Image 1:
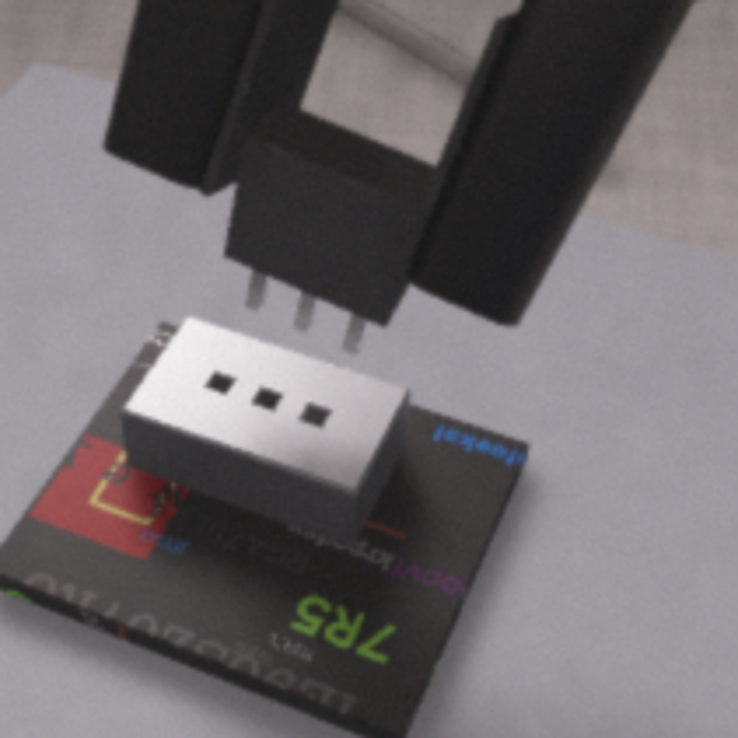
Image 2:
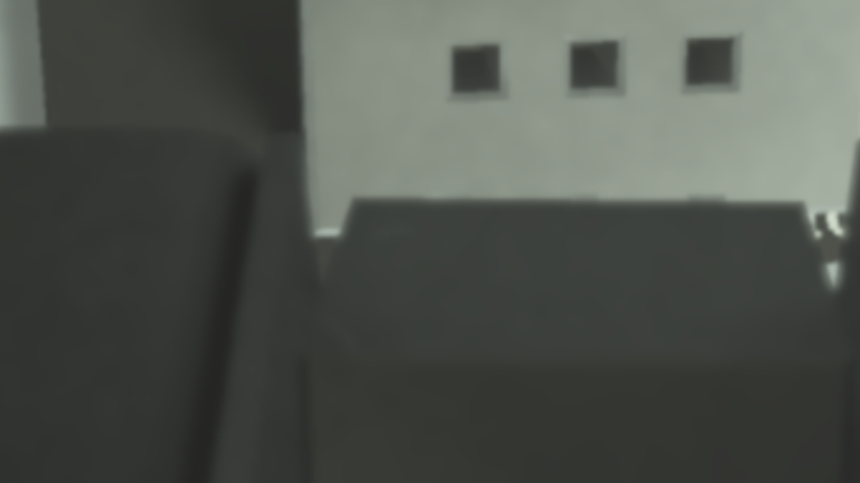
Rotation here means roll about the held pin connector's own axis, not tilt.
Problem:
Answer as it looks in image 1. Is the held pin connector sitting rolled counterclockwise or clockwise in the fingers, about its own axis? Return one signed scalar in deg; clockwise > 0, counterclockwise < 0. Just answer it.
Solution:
0.0
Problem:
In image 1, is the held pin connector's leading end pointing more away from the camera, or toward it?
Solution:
Away
